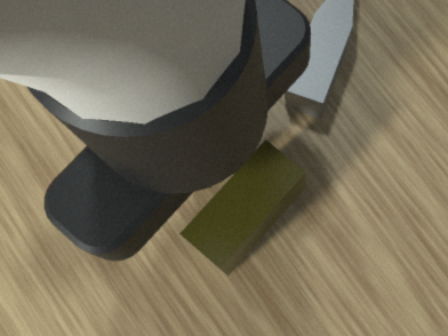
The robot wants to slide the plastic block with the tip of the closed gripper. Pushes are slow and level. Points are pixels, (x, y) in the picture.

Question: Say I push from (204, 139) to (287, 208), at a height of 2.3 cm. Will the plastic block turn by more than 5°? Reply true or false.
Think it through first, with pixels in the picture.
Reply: In the picture, it goes mostly right.
The center of mass is at (246, 209).
The push's line passes above the center of mass.
Pushing right, above the center of mass, turns it clockwise.
Answer: true
